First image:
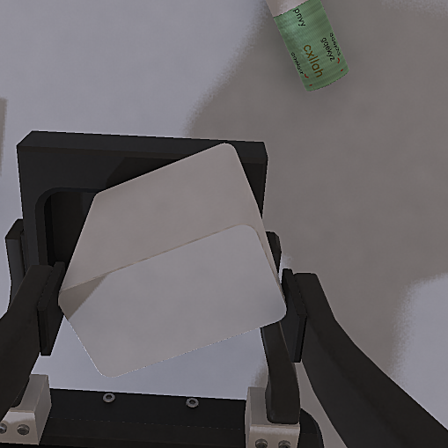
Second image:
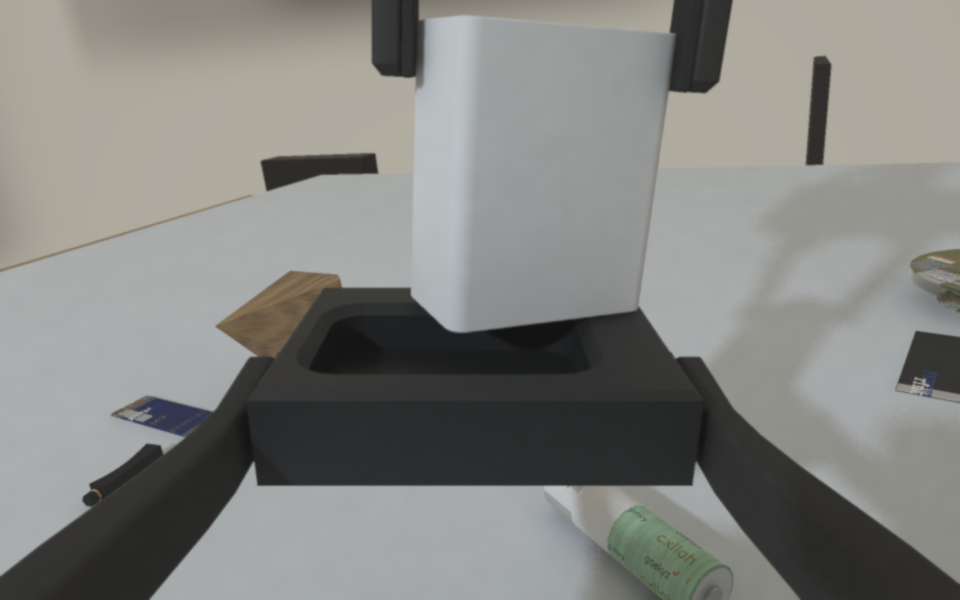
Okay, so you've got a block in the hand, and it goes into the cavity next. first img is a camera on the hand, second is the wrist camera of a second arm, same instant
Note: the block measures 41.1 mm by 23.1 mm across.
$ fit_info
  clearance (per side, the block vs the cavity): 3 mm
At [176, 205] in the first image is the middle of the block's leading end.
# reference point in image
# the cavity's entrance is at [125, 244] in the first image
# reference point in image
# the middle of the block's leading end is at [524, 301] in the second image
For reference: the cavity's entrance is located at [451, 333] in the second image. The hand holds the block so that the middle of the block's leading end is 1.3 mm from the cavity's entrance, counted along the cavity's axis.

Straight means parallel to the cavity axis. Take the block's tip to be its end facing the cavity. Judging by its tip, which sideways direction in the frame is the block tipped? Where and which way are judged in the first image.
Left
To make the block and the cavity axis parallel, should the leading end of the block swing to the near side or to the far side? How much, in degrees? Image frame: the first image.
0.8° to the near side
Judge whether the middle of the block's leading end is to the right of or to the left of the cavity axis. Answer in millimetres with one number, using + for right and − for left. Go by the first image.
10.9
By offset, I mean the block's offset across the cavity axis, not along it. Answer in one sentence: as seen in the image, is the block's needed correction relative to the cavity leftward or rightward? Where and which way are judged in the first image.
Its needed correction is leftward.
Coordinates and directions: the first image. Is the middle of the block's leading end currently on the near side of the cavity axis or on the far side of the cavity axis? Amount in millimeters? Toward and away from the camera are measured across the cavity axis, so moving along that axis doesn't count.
16.1 mm to the near side
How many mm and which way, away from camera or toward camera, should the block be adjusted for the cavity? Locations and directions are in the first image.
16.1 mm away from the camera.
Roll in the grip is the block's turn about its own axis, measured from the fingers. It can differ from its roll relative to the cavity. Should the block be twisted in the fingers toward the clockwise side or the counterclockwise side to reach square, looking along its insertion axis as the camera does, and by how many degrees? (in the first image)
the clockwise side, 24.7 degrees
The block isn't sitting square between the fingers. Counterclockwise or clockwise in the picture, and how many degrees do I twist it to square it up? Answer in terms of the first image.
Clockwise, 24.7°
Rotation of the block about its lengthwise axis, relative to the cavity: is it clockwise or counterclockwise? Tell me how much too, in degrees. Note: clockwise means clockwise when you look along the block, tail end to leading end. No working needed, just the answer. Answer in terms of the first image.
24.7° counterclockwise
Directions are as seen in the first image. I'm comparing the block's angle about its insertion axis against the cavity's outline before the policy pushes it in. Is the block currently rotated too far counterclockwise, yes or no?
Yes.
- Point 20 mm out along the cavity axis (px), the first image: [114, 279]
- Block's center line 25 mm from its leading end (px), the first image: [174, 246]
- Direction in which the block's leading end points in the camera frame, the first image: [-0.01, -0.42, 0.91]
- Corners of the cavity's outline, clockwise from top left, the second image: [336, 305], [571, 305], [596, 368], [300, 368]
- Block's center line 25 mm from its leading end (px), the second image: [534, 174]
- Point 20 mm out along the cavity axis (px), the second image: [450, 224]
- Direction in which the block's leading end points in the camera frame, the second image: [-0.05, 0.94, 0.33]
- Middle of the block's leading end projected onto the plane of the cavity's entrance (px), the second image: [524, 307]
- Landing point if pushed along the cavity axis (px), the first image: [176, 203]
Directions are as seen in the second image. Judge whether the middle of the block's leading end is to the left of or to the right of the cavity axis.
Right
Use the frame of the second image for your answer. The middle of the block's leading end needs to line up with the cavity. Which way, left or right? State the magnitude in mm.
13.7 mm left
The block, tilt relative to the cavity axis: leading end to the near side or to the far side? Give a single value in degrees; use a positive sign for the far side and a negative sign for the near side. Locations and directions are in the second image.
-0.2
